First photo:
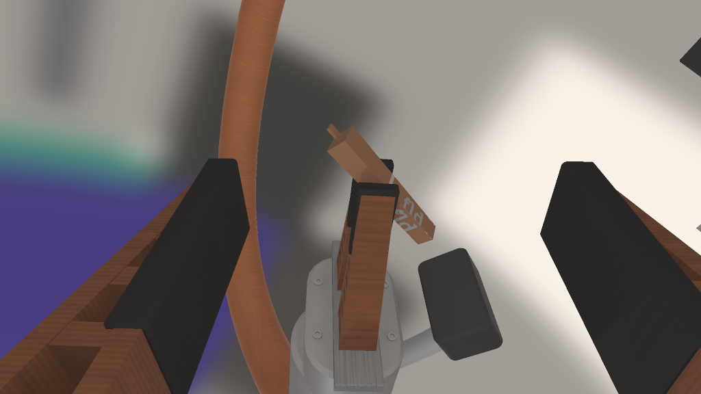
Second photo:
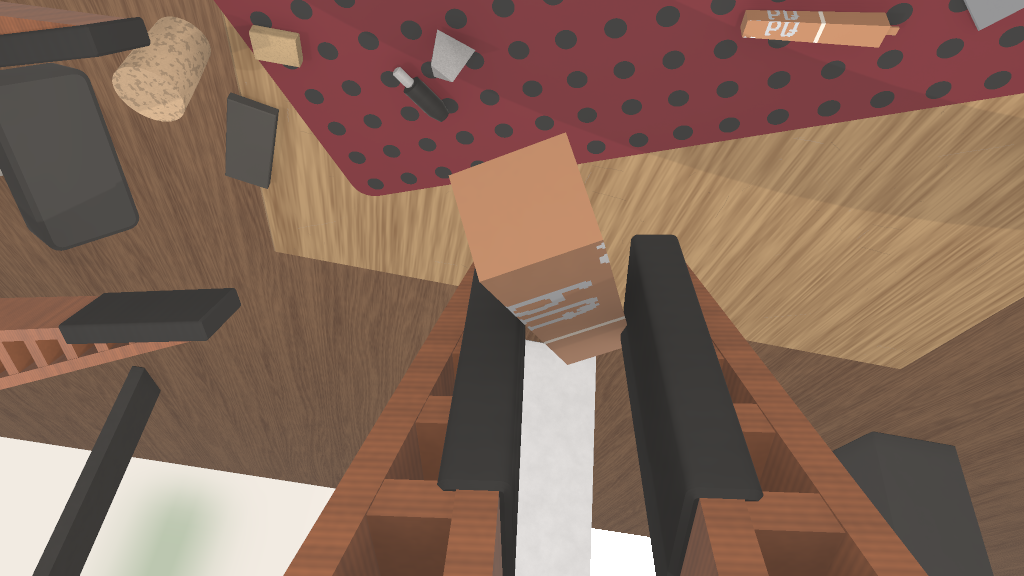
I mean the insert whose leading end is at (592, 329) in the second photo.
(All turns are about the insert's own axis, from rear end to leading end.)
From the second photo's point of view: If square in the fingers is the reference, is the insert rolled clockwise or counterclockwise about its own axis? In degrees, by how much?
Counterclockwise, 18.0°
